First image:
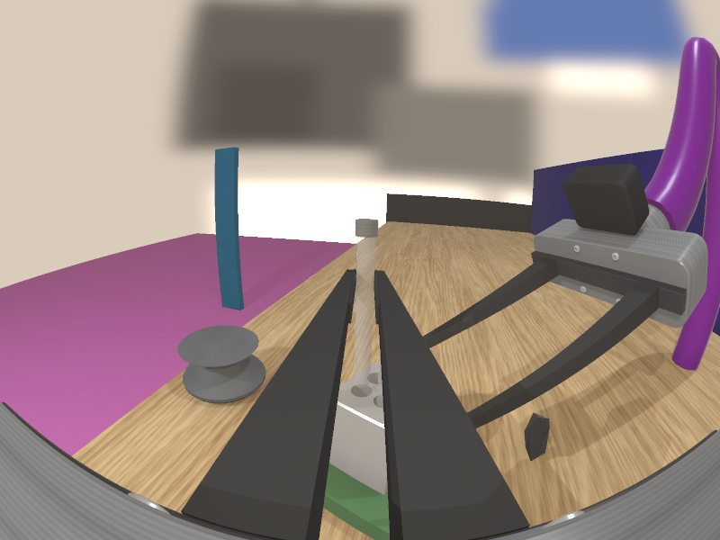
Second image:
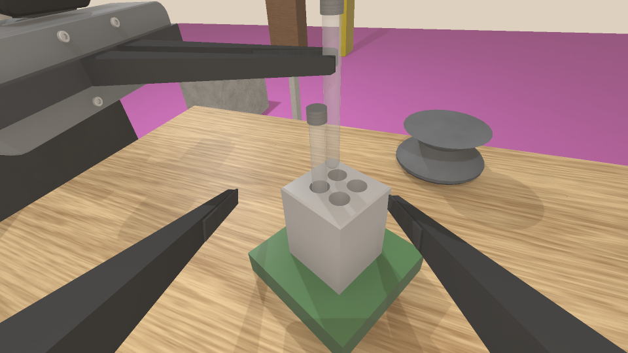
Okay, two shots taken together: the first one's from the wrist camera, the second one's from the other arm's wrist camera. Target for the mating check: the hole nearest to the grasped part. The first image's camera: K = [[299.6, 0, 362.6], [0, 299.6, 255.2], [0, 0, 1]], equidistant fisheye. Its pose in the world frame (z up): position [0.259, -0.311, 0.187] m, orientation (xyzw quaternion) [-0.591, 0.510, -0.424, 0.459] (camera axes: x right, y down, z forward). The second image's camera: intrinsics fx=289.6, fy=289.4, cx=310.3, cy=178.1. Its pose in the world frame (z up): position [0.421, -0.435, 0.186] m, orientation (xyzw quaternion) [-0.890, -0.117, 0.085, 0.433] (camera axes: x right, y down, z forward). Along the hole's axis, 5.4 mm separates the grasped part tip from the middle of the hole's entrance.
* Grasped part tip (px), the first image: (361, 386)
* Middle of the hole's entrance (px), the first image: (361, 390)
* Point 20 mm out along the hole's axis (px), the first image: (362, 361)
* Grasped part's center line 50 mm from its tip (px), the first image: (364, 300)
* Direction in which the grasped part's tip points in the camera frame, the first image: [-0.03, 0.98, 0.22]
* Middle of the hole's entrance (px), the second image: (337, 174)
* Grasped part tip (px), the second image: (332, 167)
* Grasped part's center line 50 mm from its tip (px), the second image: (332, 84)
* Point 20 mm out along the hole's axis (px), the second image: (337, 146)
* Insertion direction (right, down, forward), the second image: [0.05, 0.79, 0.61]
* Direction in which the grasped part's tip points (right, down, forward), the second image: [0.05, 0.79, 0.61]
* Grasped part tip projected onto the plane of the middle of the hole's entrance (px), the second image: (332, 174)
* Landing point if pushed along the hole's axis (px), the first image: (361, 393)

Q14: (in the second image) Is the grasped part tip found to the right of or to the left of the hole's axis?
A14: Left
